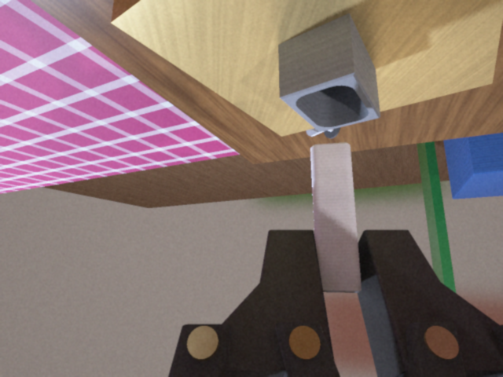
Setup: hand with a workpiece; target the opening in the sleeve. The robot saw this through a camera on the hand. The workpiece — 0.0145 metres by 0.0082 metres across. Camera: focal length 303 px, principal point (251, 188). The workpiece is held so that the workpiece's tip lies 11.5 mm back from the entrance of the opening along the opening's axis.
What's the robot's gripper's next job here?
Turn the workpiece 23° counterclockwise, as seen from its tail end. Then slide it straight in.

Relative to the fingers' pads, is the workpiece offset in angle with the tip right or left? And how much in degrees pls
0°

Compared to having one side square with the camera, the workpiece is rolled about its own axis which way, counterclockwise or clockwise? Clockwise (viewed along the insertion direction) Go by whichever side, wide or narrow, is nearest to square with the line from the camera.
Clockwise

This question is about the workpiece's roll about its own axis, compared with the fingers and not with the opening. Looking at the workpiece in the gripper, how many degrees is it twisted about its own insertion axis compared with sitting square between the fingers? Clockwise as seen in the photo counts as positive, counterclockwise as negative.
-12°

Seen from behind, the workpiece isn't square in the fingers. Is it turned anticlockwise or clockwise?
anticlockwise
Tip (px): (328, 154)
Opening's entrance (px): (333, 109)
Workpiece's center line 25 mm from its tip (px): (335, 265)
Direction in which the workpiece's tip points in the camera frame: [0.00, -0.97, 0.22]
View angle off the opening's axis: 63°
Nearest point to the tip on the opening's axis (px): (336, 154)
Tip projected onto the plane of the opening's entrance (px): (326, 108)
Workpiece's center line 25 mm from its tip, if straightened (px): (335, 265)
